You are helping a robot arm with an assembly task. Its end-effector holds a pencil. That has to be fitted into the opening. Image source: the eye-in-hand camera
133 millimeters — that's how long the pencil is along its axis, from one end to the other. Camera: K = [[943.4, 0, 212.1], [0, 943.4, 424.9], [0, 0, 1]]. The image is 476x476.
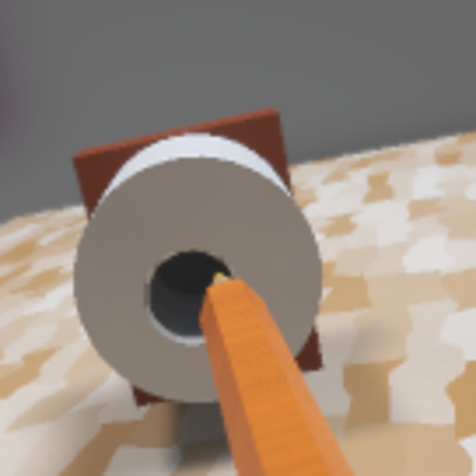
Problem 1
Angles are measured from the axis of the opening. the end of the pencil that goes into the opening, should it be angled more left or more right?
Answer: right

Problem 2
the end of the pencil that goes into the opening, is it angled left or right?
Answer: left

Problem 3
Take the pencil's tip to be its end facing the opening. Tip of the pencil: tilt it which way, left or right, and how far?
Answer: 3° to the right

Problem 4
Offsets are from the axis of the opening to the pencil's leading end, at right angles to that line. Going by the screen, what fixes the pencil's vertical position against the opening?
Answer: Bring it lower

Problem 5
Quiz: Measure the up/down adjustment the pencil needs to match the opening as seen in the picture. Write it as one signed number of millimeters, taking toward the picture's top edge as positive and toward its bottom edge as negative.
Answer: -4.5 mm

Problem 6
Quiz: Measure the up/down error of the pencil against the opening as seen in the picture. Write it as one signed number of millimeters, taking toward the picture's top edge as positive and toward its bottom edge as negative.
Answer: +4.5 mm

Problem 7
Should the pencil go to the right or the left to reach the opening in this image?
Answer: The left

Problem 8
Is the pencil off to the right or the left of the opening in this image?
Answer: The right
